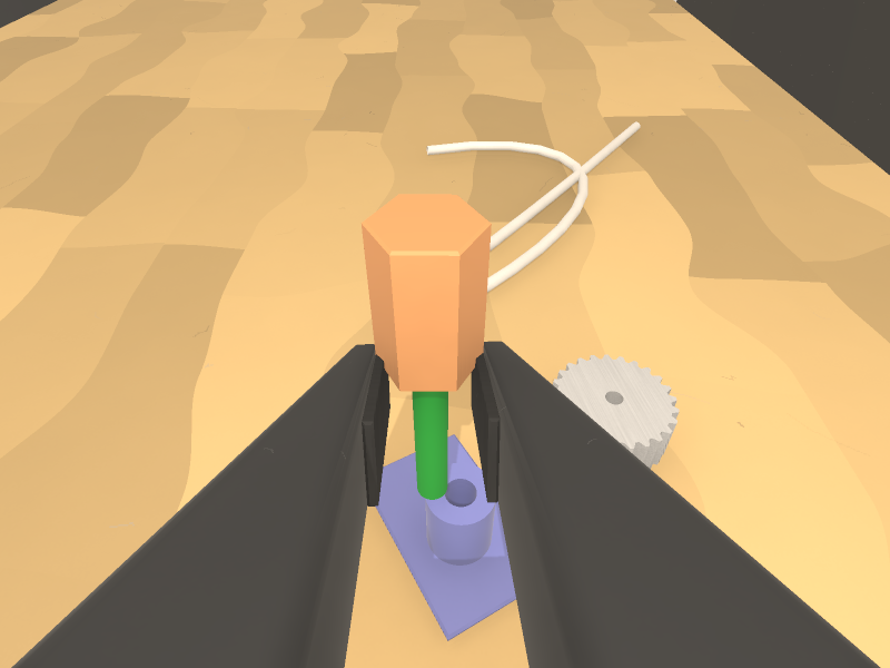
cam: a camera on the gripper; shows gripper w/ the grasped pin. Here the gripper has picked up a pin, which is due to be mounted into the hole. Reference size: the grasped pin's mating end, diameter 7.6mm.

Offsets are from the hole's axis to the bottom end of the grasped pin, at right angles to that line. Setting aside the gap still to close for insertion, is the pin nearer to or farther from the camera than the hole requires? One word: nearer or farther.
nearer
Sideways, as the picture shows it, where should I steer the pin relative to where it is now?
Further right
